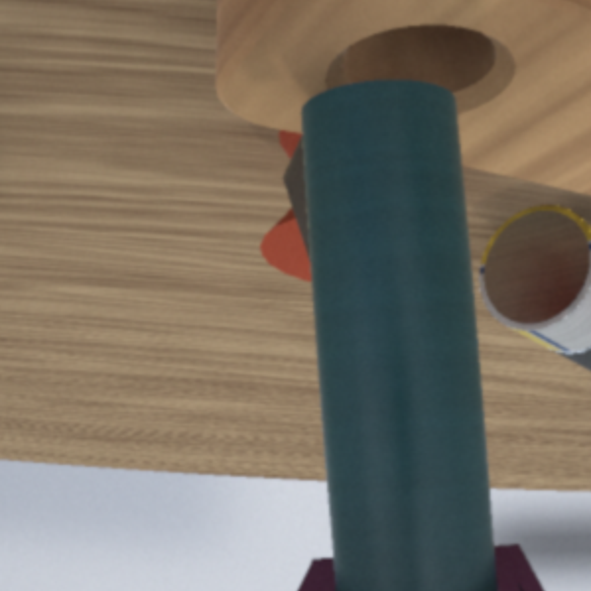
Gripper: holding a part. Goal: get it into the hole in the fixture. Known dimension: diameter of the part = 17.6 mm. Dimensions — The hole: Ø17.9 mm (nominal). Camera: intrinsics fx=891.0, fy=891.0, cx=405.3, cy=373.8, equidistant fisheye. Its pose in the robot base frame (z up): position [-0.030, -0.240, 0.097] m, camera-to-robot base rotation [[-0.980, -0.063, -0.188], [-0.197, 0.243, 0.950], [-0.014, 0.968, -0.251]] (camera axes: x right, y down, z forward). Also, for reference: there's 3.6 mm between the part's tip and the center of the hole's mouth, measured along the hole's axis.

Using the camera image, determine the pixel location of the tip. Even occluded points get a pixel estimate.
(378, 107)
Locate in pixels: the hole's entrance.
(420, 76)
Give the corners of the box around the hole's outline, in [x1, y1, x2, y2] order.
[343, 35, 498, 113]
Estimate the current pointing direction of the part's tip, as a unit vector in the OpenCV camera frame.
[-0.08, -1.00, 0.04]
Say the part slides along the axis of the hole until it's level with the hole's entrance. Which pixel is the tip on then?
(376, 80)
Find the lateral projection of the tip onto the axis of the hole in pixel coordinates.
(423, 103)
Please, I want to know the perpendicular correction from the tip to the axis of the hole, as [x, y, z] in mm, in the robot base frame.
[-4.9, -1.2, -0.4]
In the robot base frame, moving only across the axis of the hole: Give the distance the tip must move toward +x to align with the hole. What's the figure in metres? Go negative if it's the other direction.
-0.0049
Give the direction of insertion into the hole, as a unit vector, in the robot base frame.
[0.10, -0.04, -0.99]
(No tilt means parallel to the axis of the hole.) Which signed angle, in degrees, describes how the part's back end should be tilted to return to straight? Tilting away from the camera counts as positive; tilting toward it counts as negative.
-9°
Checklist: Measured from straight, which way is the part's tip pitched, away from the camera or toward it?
The tip is pitched 9° toward the camera.
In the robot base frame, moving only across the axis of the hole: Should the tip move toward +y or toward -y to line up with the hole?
-y
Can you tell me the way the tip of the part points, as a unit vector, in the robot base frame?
[0.13, -0.19, -0.97]
